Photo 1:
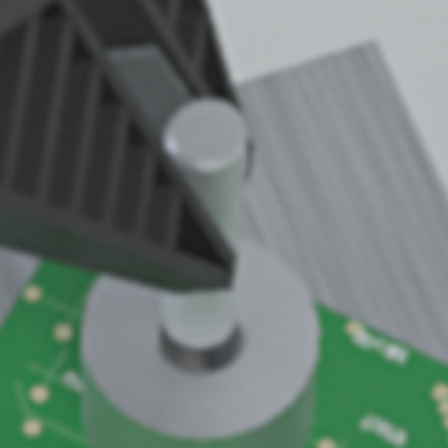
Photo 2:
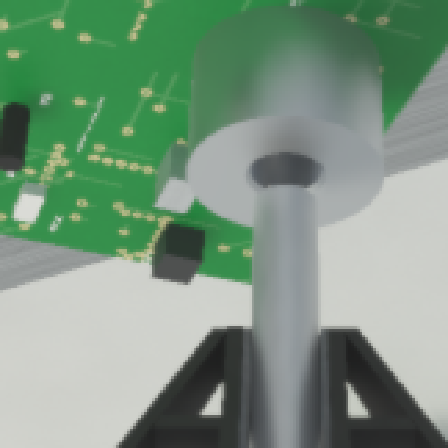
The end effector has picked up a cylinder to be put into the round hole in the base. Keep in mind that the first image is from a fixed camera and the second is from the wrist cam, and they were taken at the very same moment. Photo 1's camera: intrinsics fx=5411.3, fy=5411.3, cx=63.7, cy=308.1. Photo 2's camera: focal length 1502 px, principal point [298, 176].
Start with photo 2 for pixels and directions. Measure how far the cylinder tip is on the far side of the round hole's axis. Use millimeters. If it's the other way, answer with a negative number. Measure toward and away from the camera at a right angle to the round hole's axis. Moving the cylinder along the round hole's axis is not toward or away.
-0.2
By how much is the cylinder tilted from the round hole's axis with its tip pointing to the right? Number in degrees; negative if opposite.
0
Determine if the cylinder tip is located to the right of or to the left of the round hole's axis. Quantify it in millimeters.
0.0 mm
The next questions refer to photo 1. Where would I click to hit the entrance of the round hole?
[200, 333]
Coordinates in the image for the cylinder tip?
[199, 315]
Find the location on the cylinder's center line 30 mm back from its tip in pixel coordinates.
[206, 149]
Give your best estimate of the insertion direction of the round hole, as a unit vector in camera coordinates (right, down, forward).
[0.00, 0.48, 0.88]
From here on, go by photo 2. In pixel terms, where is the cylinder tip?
[285, 200]
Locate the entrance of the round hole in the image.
[285, 176]
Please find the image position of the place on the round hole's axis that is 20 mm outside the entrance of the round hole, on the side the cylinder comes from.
[284, 336]
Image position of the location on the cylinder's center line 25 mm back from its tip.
[285, 409]
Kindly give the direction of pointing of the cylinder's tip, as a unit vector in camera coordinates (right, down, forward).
[0.00, -0.81, 0.58]
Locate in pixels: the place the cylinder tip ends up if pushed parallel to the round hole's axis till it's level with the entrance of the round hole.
[285, 175]
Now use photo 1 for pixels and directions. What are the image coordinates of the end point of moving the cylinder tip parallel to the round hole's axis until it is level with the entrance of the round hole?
[198, 332]
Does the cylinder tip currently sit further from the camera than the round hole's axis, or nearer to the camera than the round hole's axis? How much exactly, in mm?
0.0 mm
